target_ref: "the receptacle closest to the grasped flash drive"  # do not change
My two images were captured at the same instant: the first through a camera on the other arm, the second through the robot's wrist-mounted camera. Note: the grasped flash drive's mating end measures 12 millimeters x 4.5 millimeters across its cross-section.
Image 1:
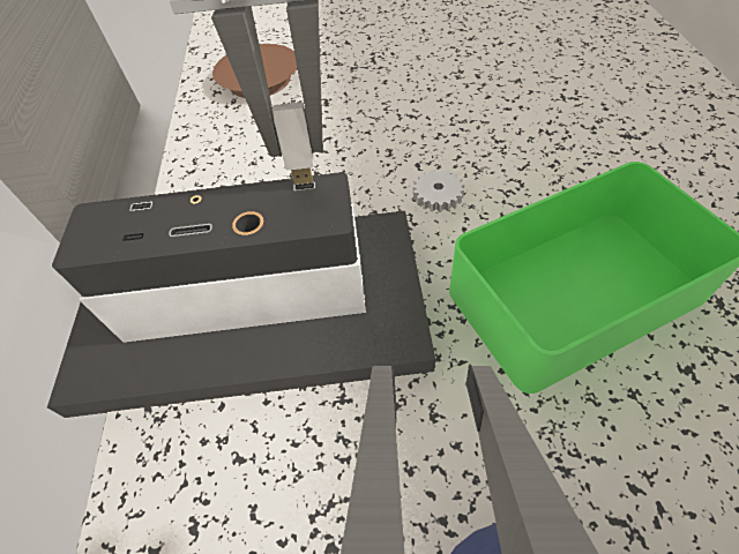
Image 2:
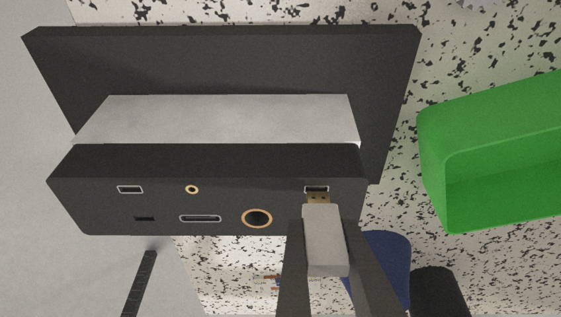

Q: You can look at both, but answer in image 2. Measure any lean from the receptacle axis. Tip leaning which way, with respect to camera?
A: Away from the camera.
